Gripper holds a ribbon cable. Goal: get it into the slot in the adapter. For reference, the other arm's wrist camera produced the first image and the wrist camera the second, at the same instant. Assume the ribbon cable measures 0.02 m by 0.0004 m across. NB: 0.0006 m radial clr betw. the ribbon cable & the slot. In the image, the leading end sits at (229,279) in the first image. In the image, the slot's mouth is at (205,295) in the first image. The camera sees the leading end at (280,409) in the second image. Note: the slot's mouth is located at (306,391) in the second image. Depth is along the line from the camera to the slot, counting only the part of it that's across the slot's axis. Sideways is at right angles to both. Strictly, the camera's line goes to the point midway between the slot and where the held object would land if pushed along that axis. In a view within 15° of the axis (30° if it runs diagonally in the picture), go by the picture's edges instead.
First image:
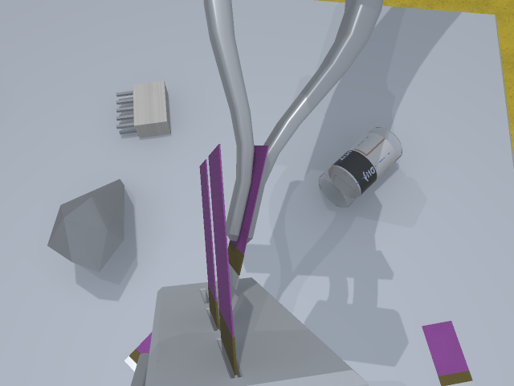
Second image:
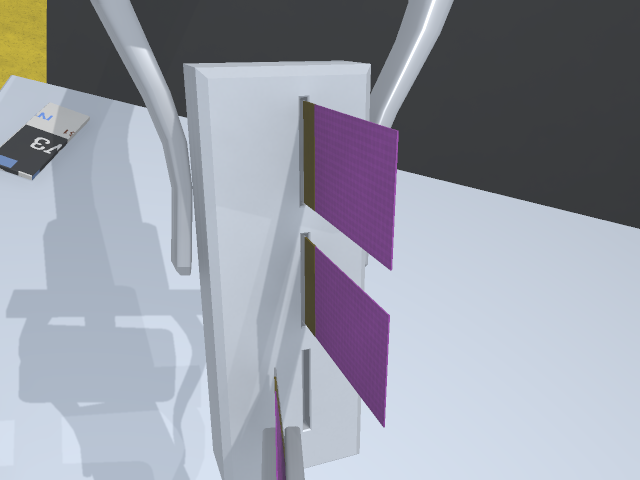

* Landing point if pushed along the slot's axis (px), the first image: (230,292)
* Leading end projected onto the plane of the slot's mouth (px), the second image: (274,399)
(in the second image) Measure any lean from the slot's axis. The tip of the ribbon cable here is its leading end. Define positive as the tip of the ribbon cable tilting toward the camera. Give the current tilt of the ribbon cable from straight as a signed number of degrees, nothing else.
-12
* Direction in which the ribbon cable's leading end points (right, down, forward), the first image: [-0.22, 0.97, 0.04]
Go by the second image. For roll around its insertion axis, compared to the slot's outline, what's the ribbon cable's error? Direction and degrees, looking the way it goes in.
Counterclockwise 4°
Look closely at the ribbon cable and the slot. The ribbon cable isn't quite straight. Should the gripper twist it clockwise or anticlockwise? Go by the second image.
clockwise
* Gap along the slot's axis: 3.9 mm
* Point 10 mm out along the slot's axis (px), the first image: (202,261)
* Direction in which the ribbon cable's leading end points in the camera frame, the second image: [-0.08, -0.24, 0.97]
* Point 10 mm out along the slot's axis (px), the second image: (322,417)
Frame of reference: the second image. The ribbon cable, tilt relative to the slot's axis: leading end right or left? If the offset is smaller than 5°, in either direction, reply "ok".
Right
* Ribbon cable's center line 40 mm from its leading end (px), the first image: (258,148)
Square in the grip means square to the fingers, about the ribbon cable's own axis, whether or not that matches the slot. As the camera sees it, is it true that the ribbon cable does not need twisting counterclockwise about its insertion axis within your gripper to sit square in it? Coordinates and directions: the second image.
Yes
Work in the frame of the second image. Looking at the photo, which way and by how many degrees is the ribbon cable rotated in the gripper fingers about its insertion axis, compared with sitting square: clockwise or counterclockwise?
counterclockwise, 4°
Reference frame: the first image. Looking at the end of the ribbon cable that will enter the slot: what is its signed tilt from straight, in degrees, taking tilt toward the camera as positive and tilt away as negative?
-5°
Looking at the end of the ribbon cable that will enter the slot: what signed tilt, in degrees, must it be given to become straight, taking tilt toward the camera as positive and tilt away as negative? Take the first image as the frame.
5°
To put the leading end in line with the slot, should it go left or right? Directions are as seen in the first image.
Left
